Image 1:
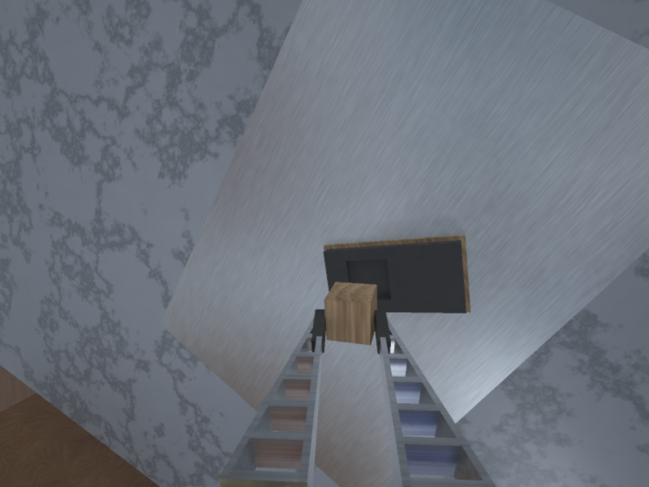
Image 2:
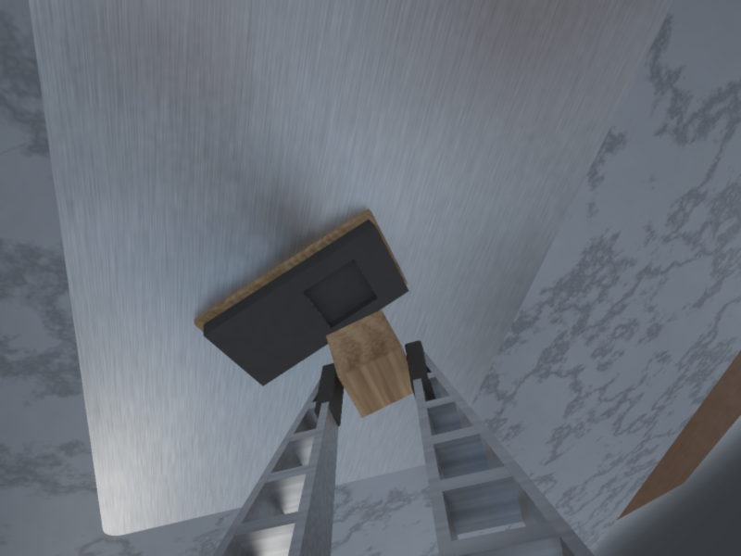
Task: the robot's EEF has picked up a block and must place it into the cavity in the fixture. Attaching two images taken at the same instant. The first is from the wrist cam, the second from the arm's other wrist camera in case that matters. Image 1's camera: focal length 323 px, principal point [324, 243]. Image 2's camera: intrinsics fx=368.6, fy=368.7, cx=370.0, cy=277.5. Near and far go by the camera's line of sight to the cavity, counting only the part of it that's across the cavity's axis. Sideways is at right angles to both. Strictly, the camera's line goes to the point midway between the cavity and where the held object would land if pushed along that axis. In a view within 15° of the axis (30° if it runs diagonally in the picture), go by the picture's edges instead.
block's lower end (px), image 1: [356, 301]
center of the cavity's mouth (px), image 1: [368, 280]
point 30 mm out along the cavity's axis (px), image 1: [355, 296]
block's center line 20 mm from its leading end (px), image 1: [348, 320]
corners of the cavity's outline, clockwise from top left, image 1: [346, 261], [386, 259], [391, 299], [351, 299]
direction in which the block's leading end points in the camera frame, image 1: [0.29, -0.29, 0.91]
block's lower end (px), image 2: [364, 342]
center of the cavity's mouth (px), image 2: [342, 295]
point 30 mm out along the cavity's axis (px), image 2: [365, 336]
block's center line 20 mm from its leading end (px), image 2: [379, 379]
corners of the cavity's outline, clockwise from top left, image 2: [302, 292], [353, 259], [377, 298], [331, 328]
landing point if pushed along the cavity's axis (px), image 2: [337, 294]
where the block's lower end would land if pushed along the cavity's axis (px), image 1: [370, 282]

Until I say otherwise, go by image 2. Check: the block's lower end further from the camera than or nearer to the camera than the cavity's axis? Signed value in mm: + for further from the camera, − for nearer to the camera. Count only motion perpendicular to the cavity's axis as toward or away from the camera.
-1.5

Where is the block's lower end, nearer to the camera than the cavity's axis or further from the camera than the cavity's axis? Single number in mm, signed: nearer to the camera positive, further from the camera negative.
1.5

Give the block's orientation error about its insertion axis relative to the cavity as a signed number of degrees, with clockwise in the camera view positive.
7°

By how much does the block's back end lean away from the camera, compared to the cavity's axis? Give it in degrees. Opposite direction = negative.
-5

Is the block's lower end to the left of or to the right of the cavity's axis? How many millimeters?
left, 1.7 mm

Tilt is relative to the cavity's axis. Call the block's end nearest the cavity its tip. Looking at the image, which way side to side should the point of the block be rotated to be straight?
Left

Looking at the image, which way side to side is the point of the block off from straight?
Right

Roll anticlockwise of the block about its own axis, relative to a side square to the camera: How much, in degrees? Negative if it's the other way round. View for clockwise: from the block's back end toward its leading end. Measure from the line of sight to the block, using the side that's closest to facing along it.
3
